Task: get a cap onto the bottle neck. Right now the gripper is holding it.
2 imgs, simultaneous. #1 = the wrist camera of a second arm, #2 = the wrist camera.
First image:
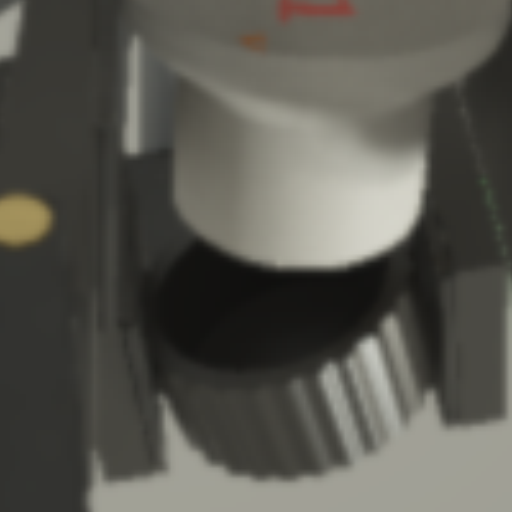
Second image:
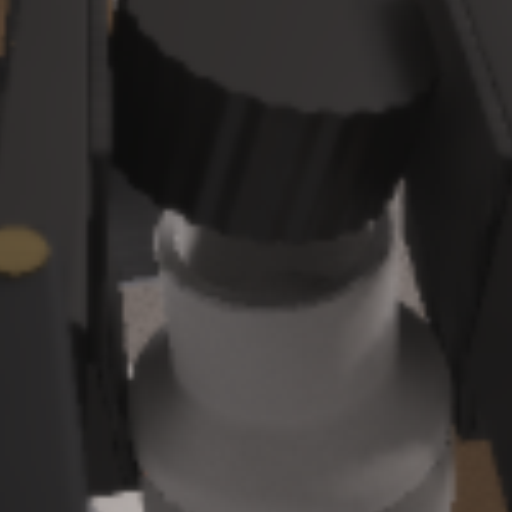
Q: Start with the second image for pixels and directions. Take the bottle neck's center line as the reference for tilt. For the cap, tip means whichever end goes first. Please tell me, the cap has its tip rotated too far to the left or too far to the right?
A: Too far to the left.
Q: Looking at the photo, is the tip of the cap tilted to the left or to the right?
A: To the left.
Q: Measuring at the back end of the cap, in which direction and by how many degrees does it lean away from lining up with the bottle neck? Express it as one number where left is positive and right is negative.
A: -19°
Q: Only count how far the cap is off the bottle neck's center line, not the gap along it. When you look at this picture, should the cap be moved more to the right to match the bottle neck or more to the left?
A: right
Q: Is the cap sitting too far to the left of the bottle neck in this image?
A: Yes
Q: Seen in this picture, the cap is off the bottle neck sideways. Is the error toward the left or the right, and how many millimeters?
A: Toward the left, 1.7 mm
